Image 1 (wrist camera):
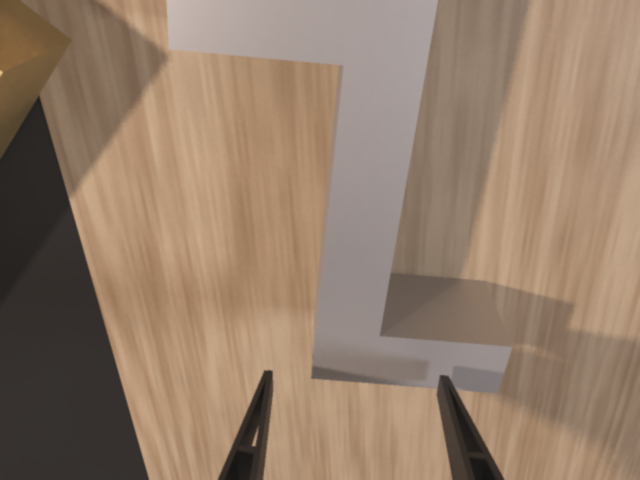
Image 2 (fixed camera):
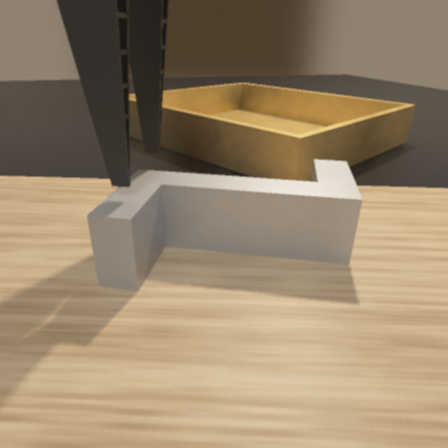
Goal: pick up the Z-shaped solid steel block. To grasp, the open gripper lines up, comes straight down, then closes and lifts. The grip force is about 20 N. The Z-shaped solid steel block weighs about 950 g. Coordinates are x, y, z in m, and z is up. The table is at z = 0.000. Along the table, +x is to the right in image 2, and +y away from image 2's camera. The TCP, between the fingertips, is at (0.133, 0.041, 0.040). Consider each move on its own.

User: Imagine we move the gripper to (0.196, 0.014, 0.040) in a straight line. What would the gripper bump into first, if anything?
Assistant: Nothing

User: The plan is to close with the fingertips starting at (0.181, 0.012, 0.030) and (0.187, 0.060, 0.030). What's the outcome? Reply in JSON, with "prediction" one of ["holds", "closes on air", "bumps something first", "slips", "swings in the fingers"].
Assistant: {"prediction": "holds"}

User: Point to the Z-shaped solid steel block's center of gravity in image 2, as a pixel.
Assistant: (239, 215)

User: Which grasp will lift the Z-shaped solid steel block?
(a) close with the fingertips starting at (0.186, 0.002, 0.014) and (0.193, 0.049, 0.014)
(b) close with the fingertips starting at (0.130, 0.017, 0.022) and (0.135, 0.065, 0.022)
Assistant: (a)

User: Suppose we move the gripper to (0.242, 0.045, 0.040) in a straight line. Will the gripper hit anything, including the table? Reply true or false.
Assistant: false

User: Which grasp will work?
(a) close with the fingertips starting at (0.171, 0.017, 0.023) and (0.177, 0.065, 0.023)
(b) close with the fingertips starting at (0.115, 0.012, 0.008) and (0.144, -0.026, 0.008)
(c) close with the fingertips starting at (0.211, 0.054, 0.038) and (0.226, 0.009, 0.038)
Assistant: (a)

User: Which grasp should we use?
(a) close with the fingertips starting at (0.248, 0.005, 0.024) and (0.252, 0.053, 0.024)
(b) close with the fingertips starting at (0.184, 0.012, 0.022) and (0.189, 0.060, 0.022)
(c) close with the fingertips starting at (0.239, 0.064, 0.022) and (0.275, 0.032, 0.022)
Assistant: (b)

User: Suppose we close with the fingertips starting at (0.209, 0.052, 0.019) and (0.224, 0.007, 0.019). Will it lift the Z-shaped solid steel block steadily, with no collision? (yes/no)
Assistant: no

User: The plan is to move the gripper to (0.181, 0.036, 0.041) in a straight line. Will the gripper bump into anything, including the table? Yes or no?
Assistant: No
